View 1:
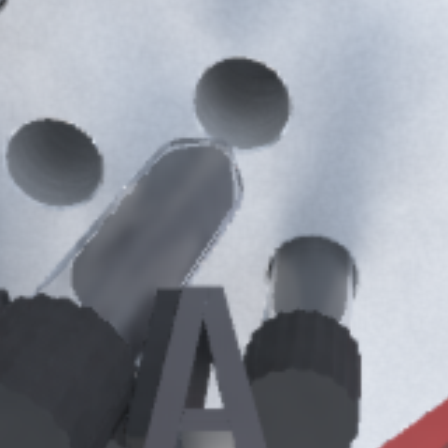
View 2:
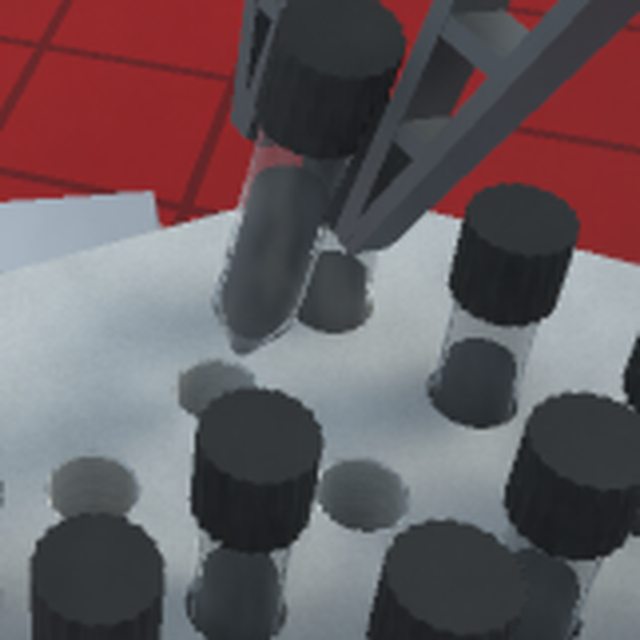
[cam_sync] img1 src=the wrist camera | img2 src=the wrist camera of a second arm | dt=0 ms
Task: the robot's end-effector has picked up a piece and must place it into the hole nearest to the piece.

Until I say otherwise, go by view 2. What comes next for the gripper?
Swing the piece's tail end 6° left and 8° away from the camera, pivoting on its leading end. Move the piece 2.7 mm left. Then push it straight in.
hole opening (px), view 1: [241, 105]
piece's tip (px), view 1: [221, 150]
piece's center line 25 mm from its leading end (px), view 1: [153, 239]
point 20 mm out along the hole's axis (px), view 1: [224, 165]
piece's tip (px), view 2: [241, 348]
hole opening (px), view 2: [218, 390]
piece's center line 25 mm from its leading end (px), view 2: [274, 243]
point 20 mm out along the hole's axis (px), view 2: [227, 298]
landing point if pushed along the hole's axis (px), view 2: [236, 393]
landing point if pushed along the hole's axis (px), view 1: [230, 120]

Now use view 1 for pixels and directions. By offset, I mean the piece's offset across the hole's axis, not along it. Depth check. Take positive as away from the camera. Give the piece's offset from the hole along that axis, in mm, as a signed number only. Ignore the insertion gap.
+2.6

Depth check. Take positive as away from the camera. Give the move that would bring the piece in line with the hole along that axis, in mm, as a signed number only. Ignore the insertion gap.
-2.6

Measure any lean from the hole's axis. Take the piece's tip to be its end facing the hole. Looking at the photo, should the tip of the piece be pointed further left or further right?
It should be pointed further left.

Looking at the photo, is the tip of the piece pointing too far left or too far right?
It's pointing too far right.
